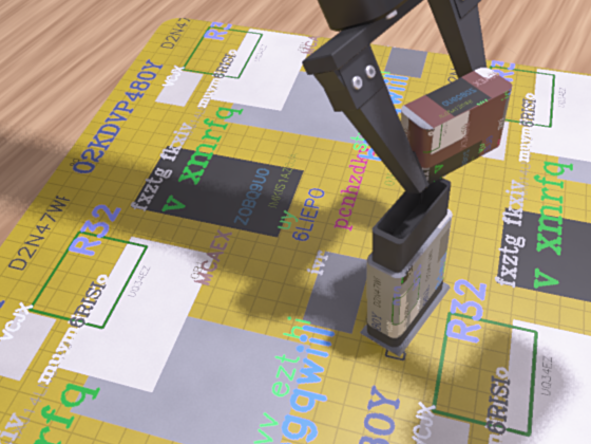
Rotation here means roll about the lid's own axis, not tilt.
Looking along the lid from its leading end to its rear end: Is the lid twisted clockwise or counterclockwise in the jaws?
counterclockwise
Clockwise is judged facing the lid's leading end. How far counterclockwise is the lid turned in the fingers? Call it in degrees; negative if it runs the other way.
18
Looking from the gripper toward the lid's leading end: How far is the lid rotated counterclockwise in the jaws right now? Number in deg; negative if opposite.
-18
